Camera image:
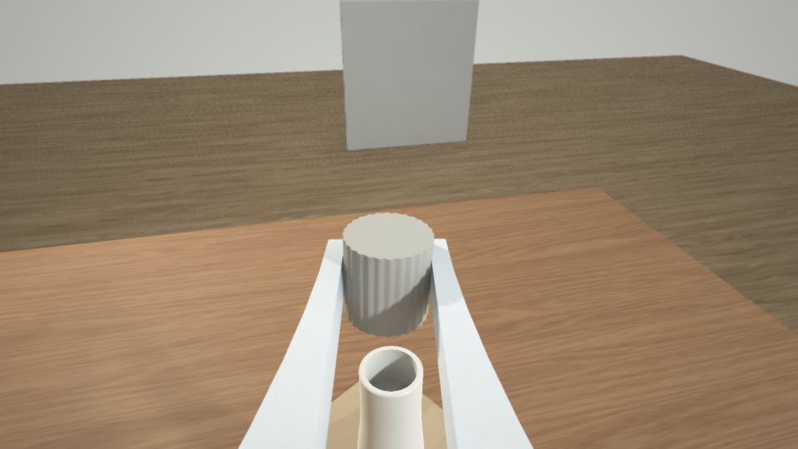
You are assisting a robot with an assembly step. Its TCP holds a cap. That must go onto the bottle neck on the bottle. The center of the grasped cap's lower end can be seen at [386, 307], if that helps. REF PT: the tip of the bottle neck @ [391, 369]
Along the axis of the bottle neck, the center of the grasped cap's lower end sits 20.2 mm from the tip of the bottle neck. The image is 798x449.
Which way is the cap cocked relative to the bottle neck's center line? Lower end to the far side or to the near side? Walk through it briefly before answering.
Lower end at [386, 307]
20 mm back along its center line: [388, 250]
If it were straight, that would be at [386, 252]
The difference has a component of 1.6 px to the far side
At about 2.11 px/mm, that's 1.6 / 2.11 = 0.8 mm
Its top leans asin(0.8 / 20) = 2° that way, so its lower end points to the near side
Answer: Near side
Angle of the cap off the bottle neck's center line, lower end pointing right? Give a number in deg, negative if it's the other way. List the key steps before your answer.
Lower end at [386, 307]
20 mm back along its center line: [388, 250]
If it were straight, that would be at [386, 252]
The difference has a component of 1.7 px right
At about 3.67 px/mm, that's 1.7 / 3.67 = 0.5 mm
Its top leans asin(0.5 / 20) = 1° that way, so its lower end points left
Answer: -1
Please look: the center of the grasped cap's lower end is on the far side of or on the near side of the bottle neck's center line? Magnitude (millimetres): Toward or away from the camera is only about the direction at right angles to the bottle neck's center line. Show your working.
Lower end at [386, 307], bottle neck at [391, 369]
Gap along the axis ≈ 20.2 mm
Pushed straight on, it lands at [386, 355]
Its miss has a component of 13.7 px to the far side
Scale that way ≈ 2.5 px/mm
Offset = 13.7 / 2.5 = 5.5 mm
Answer: Far side, 5.5 mm
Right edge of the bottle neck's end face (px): [423, 369]
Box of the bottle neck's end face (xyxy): [358, 345, 423, 396]
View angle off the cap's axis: 50°
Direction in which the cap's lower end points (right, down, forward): [-0.03, 0.87, 0.49]
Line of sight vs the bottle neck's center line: 41°
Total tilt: 3°
